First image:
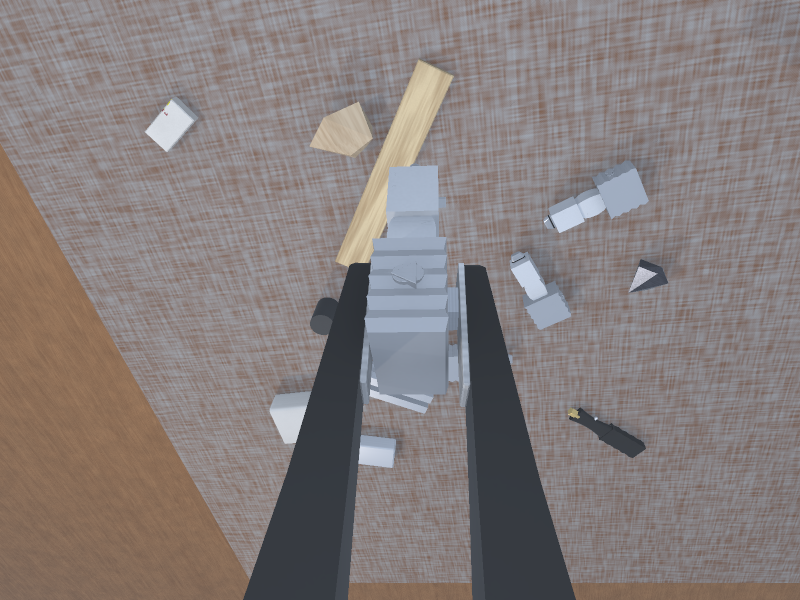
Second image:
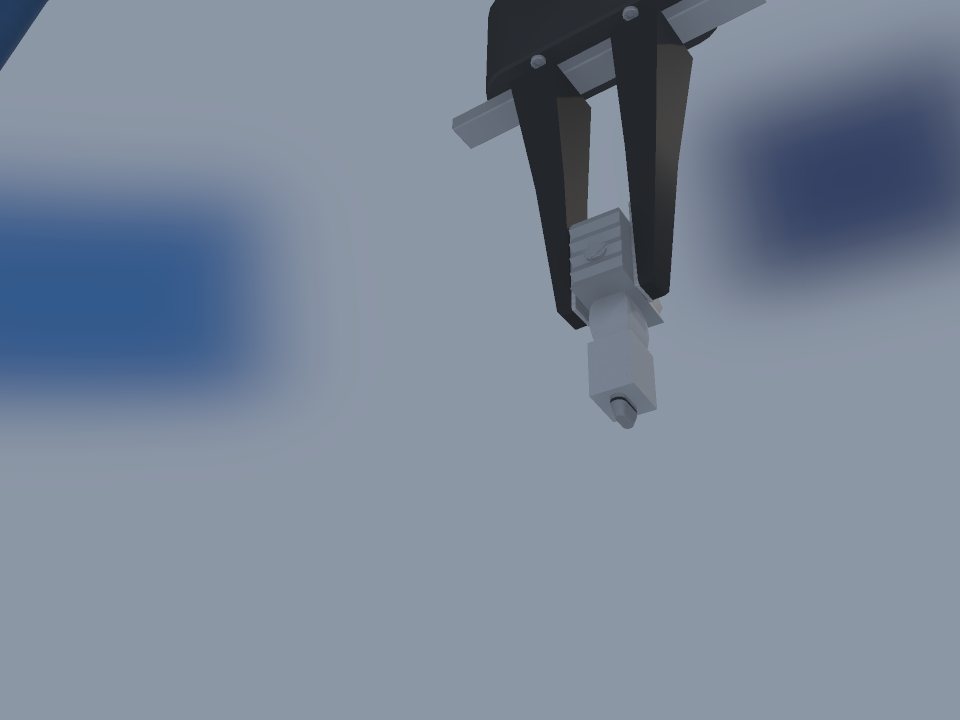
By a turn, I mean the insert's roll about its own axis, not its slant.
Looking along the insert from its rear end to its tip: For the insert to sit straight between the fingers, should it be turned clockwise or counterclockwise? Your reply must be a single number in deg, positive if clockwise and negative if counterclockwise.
3
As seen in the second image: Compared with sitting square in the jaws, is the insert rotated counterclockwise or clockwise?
clockwise
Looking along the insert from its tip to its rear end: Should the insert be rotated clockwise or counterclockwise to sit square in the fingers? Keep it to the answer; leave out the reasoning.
counterclockwise
